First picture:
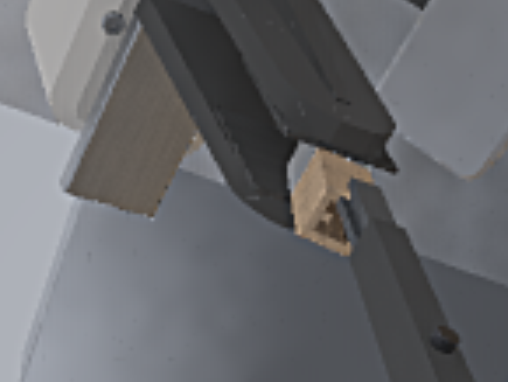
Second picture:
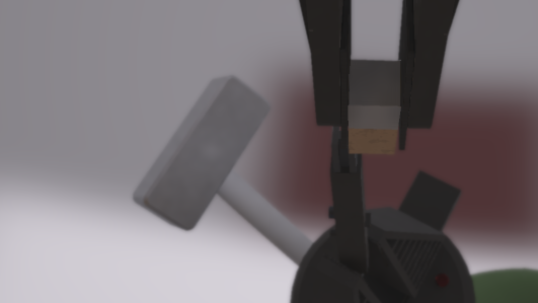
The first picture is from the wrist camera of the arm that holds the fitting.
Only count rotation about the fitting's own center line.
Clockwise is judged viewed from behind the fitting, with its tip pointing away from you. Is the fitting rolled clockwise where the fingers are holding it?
yes

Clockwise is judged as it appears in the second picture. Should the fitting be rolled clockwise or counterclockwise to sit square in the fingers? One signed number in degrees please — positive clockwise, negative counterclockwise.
27

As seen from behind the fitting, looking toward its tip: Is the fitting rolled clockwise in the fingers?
yes
